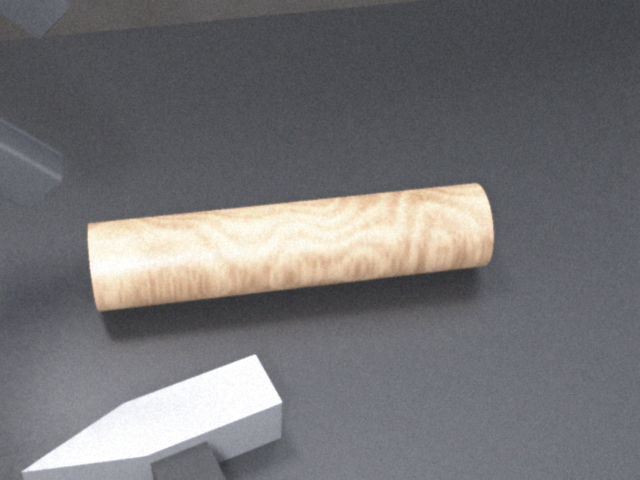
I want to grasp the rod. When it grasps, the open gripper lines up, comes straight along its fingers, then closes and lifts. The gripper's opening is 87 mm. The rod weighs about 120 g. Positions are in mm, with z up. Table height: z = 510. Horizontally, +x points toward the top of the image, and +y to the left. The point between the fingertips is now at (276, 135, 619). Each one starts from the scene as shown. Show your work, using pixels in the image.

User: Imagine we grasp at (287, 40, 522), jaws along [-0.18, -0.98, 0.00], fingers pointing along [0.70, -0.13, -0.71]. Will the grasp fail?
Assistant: Open fingertips: (207, 238) and (395, 268)
Their height above the table: 12 mm
Way in: a finger hits the rod at (155, 255).
Answer: Yes.

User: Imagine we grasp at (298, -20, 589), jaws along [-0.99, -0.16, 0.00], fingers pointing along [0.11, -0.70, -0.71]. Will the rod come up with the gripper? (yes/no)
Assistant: Open fingertips: (425, 66) and (477, 202)
Their height above the table: 79 mm
Way in: clear.
Between the pads: nothing. They close 47 mm to the side of it.
Answer: no

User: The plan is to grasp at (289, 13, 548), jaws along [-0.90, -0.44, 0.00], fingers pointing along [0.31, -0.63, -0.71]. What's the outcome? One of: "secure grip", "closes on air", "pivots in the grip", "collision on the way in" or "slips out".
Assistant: Open fingertips: (317, 152) and (411, 280)
Their height above the table: 38 mm
Way in: clear.
The fingers overlap it by 10 mm from their tips.
They meet a corner or a slope.
That's too steep for friction to hold.
Answer: slips out

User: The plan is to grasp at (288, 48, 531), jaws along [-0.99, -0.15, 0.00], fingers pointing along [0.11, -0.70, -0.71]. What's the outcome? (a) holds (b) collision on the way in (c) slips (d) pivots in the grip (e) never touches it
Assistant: Open fingertips: (270, 172) and (294, 312)
Their height above the table: 21 mm
Way in: clear.
The fingers overlap it by 33 mm from their tips.
Width at the pads: 37 mm
Once gripped, the pads press on it head-on.
Weight: about 120 g
Center of mass: (292, 245)
The pads can hold that.
Answer: a

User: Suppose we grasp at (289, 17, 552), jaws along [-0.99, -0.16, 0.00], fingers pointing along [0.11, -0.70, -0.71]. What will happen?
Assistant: Open fingertips: (338, 140) and (374, 280)
Their height above the table: 42 mm
Way in: clear.
The fingers overlap it by 4 mm from their tips.
They meet a corner or a slope.
That's too steep for friction to hold.
Answer: It slips out of the fingers as they lift.
